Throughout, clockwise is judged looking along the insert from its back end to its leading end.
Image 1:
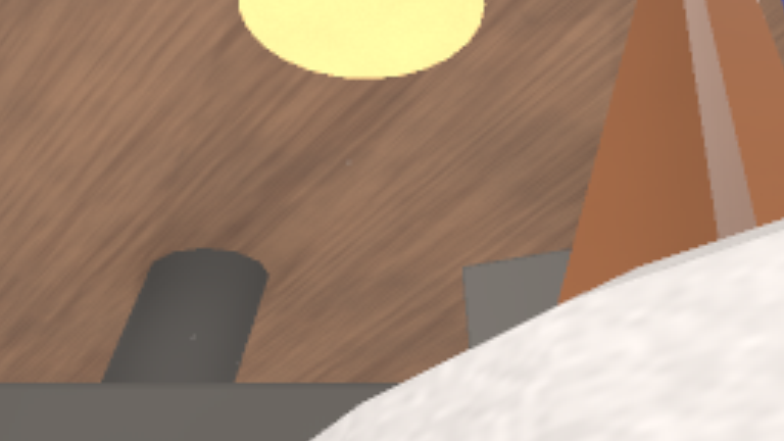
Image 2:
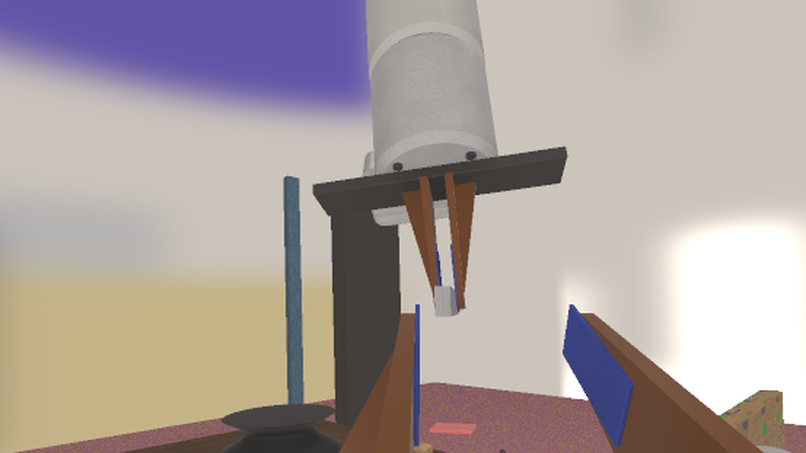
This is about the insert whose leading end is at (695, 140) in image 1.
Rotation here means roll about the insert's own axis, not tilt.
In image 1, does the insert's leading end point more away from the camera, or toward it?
Away
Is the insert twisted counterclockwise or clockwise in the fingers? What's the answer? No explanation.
Counterclockwise
